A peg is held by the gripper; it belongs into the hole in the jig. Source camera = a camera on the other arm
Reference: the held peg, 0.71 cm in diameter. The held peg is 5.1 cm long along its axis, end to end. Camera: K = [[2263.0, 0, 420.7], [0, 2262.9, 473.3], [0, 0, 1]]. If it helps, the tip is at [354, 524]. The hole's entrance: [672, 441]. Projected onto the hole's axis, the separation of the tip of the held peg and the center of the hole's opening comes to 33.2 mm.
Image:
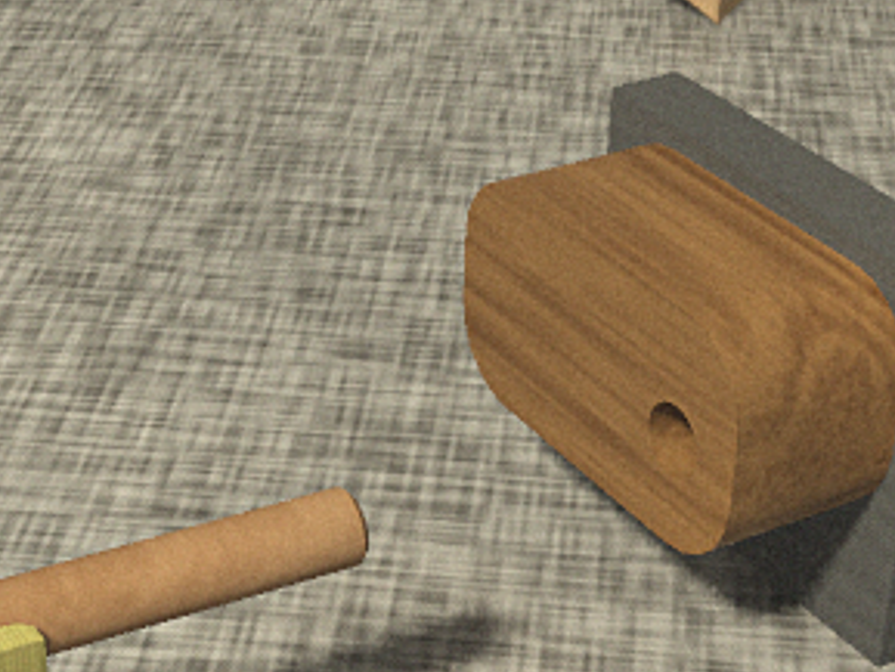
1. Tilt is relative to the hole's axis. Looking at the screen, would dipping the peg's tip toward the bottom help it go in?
No

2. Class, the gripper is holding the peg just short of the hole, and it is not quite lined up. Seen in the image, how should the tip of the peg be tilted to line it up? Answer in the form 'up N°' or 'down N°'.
up 1.7°

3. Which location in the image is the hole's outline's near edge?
[694, 434]

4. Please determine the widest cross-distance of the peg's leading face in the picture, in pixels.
66 px

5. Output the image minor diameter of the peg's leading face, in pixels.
24 px

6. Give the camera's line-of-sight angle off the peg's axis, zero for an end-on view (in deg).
68.7°

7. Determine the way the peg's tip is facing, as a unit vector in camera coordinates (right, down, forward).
[0.89, -0.24, 0.40]

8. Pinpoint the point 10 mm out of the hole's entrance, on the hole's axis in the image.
[583, 470]

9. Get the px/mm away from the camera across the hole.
5.8

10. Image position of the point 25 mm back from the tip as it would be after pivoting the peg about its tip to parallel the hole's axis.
[87, 608]

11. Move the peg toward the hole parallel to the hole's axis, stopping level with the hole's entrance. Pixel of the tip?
[665, 425]
